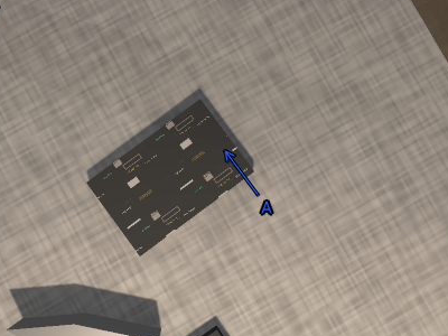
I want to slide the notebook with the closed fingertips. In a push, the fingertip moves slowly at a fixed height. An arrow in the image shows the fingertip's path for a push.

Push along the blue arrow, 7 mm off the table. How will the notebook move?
It slides, and turns counterclockwise by about 25° (seen from above).
